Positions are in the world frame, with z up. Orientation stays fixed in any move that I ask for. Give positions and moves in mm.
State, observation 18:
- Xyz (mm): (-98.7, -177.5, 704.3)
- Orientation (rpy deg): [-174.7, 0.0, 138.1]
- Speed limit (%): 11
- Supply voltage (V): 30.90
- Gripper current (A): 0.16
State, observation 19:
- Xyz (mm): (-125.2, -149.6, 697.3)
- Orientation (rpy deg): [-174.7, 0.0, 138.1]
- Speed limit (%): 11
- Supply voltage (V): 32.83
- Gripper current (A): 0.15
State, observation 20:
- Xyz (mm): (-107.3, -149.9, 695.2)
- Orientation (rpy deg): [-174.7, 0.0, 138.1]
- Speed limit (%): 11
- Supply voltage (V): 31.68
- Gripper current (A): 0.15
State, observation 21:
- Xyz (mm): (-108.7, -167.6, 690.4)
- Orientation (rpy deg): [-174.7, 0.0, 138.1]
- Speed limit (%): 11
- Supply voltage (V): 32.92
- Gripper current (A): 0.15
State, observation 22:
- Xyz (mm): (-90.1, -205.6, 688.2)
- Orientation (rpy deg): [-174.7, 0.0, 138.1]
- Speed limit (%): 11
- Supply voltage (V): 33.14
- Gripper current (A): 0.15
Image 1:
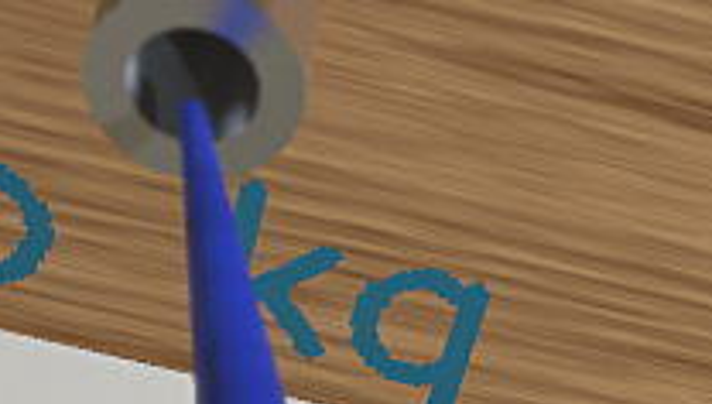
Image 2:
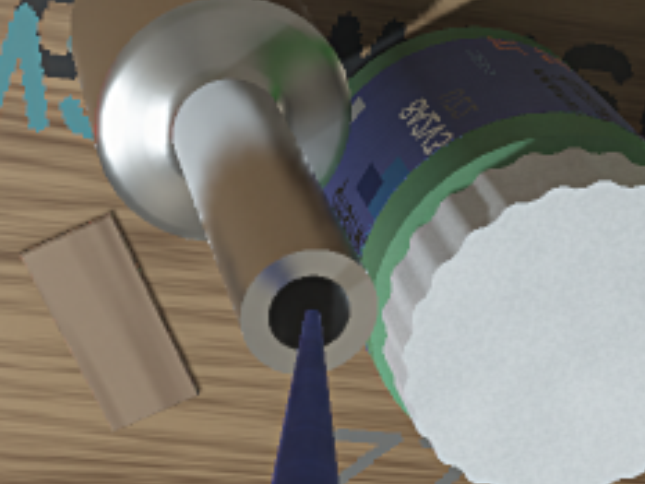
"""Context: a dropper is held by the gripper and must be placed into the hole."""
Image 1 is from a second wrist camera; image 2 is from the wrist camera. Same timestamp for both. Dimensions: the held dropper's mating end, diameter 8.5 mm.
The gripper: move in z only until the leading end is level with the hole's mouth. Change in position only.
(0.0, 0.0, -1.9)
